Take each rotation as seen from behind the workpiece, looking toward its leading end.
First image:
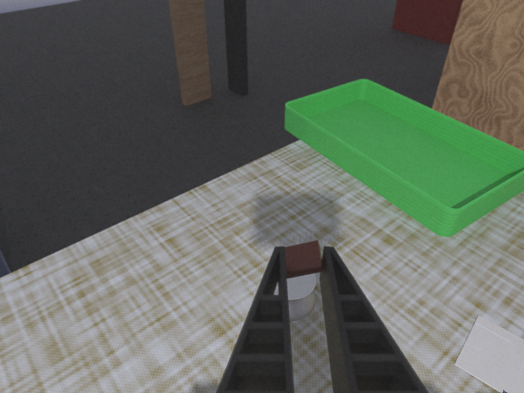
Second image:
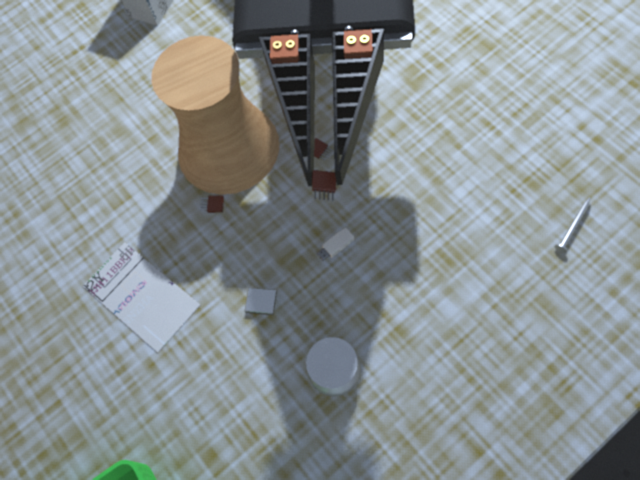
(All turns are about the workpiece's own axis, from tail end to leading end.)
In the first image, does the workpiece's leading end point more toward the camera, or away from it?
Away

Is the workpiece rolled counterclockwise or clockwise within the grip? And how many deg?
18° counterclockwise

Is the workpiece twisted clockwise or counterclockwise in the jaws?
Counterclockwise
